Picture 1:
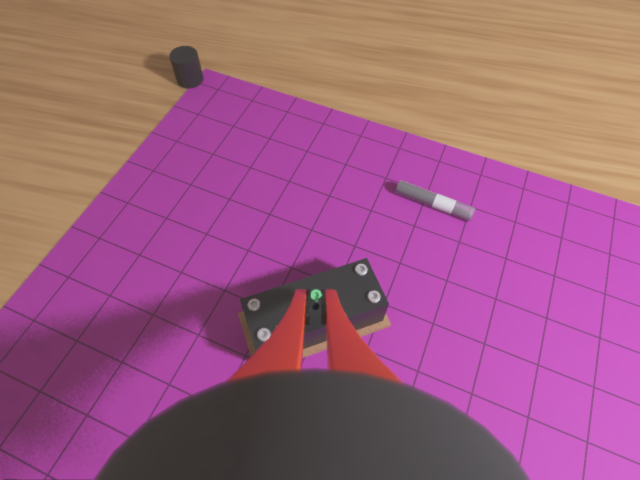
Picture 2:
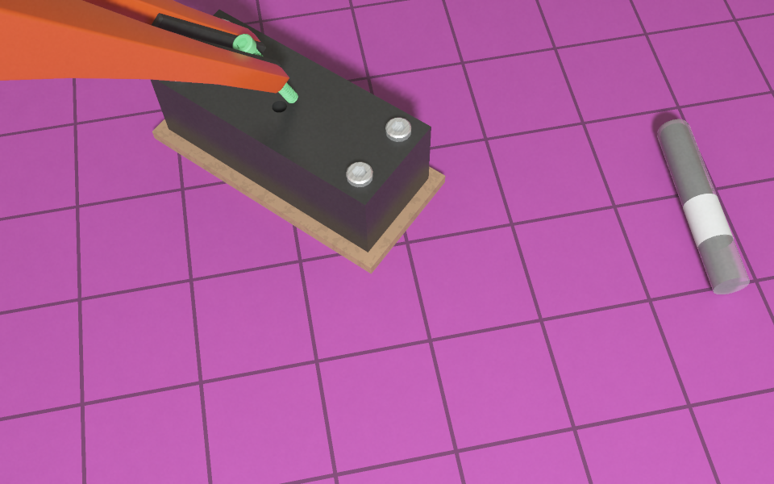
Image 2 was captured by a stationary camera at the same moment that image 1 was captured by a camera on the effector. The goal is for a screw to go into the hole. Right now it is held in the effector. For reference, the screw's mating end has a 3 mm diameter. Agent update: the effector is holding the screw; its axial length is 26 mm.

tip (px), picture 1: [315, 298]
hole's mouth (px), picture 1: [315, 306]
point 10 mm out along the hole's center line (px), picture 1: [315, 297]
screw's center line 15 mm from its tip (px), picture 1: [315, 296]
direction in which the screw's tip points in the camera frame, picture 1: [-0.01, 0.18, 0.98]
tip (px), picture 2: [292, 97]
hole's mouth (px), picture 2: [279, 106]
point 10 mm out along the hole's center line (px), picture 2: [274, 79]
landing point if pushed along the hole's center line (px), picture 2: [292, 99]
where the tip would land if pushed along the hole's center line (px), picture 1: [315, 299]
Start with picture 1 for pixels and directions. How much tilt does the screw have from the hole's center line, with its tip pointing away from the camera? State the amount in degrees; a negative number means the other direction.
21
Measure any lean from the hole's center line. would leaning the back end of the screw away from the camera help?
yes
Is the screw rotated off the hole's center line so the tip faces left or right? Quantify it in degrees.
0 deg
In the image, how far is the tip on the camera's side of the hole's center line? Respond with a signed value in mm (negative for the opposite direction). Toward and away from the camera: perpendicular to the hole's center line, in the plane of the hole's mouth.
-3.7
